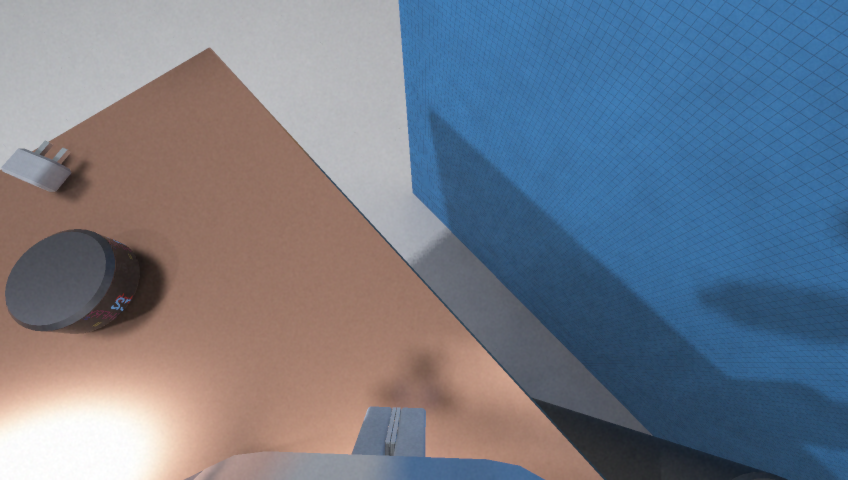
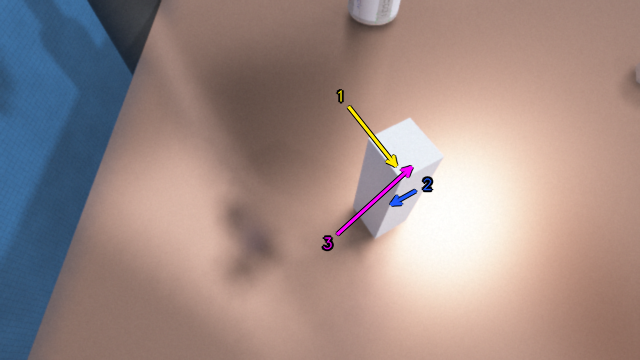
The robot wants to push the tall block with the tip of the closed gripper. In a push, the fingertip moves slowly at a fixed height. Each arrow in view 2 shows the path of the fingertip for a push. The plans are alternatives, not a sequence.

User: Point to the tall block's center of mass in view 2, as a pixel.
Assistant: (390, 185)

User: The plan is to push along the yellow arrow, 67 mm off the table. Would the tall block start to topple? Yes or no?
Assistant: Yes

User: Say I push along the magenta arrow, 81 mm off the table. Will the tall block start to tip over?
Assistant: Yes.
